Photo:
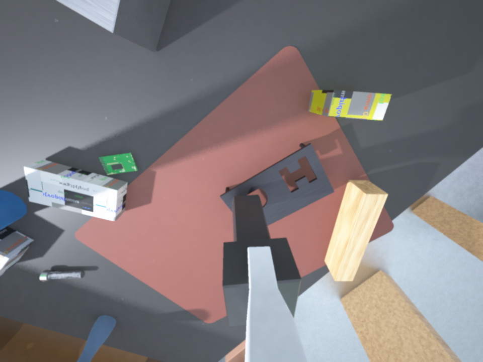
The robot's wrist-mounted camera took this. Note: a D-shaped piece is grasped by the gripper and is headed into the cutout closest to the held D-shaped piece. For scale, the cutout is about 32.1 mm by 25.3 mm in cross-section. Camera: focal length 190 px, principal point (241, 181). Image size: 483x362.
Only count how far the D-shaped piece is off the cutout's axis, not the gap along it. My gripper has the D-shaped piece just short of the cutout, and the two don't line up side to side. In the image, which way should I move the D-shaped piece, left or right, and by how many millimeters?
Right, 8.5 mm

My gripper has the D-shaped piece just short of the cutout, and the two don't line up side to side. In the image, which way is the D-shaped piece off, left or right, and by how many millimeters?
Left, 8.5 mm

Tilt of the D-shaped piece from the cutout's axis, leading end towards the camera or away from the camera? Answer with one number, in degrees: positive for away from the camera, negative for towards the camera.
-4

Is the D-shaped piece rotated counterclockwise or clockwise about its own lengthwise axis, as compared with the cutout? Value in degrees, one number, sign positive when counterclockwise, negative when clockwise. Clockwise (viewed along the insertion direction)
-30

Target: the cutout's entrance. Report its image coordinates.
(253, 199)

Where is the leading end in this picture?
(246, 202)

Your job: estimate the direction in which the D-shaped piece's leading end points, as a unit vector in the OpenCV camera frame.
[-0.07, -0.49, 0.87]

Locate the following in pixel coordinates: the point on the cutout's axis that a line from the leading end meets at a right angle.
(254, 203)

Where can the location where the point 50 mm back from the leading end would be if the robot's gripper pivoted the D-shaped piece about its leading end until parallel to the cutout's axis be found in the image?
(248, 232)

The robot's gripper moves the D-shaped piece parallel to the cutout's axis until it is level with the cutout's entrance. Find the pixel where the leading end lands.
(246, 198)
